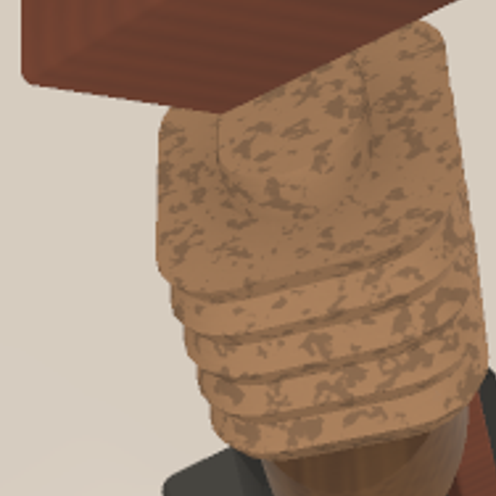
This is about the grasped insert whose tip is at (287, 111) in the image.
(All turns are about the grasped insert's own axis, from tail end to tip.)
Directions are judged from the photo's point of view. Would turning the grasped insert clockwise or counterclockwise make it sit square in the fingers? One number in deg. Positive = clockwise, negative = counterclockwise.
-23
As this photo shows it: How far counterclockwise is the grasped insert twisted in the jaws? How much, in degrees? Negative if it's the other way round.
-23
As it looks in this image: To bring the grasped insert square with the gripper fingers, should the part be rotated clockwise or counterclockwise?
counterclockwise
